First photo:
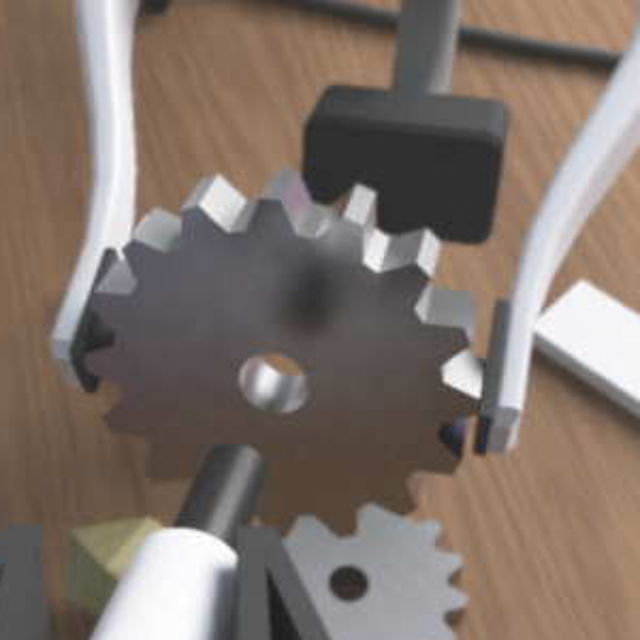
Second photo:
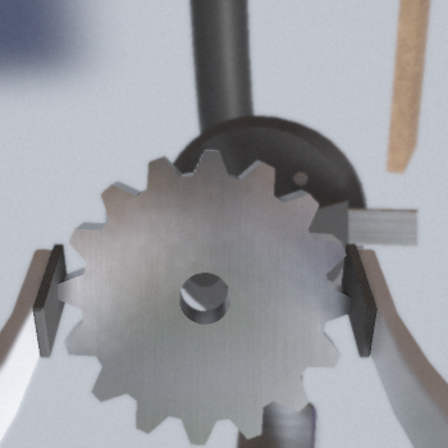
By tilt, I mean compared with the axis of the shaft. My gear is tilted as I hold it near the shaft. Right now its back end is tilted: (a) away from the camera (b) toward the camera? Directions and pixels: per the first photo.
b
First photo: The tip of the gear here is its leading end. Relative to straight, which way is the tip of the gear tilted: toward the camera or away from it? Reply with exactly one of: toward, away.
away
